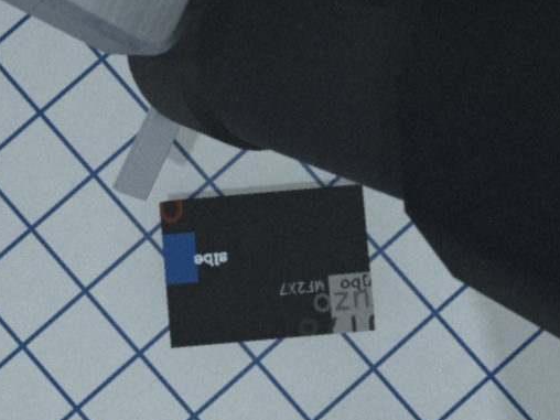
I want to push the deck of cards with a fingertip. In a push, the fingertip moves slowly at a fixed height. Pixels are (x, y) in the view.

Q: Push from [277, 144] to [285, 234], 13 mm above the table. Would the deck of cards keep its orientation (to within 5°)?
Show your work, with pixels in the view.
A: In the view, it goes mostly down.
The center of mass is at [267, 262].
The push's line passes right of the center of mass.
Pushing down, right of the center of mass, turns it clockwise.
Answer: No
